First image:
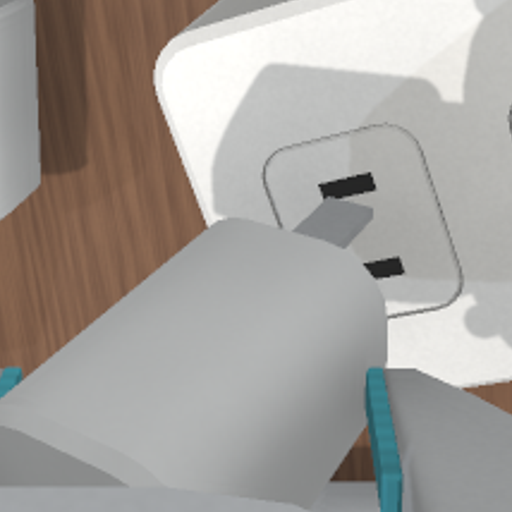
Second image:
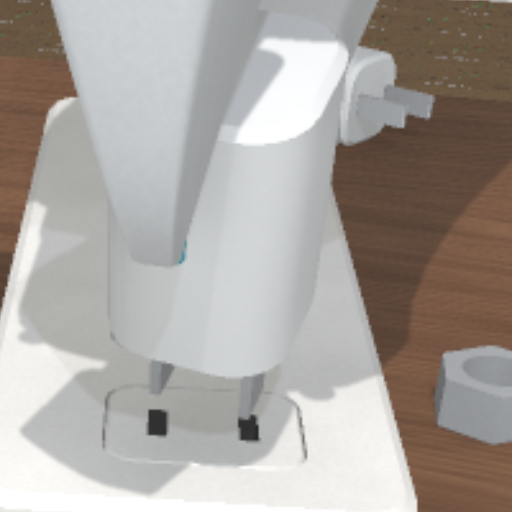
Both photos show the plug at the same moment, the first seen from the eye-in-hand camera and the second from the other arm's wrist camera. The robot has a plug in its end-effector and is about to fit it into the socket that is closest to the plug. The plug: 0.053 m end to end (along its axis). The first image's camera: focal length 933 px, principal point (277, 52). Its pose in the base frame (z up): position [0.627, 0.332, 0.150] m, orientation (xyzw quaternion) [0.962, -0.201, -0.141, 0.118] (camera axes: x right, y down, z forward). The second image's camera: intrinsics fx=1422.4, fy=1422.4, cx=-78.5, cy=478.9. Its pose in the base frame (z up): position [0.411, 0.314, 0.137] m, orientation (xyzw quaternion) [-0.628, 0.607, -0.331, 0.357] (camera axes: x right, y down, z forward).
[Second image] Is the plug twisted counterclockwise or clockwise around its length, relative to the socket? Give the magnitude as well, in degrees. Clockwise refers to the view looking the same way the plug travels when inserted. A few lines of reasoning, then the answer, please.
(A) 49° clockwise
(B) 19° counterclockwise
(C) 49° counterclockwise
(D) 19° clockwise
Across its tip, its midline runs from (157, 380) to (255, 406)
Matched to the socket, that would run from (154, 392) to (258, 394)
So it's rolled about 19° clockwise
Answer: D

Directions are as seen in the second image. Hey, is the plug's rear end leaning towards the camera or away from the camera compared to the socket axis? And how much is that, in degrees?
towards, 18°

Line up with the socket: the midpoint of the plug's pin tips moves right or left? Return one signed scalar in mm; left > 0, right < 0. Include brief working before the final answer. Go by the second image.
Tip at (205, 393), socket at (202, 425)
Gap along the axis ≈ 5.4 mm
Pushed straight in, it lands at (202, 427)
Its miss has a component of 0.1 px left
Scale that way ≈ 7.2 px/mm
Offset = 0.1 / 7.2 = 0.0 mm
Answer: 0.0
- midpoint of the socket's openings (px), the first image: (361, 229)
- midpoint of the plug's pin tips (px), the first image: (352, 248)
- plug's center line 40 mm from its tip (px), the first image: (167, 450)
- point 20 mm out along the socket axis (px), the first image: (337, 309)
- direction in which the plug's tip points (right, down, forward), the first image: [0.50, -0.31, 0.80]
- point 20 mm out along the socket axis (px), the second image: (215, 295)
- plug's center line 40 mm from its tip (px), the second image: (222, 156)
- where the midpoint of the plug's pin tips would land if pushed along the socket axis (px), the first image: (358, 229)

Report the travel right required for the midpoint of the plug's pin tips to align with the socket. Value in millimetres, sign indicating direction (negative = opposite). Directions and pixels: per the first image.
0.5

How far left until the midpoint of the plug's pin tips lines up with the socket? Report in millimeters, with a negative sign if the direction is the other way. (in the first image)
-0.5
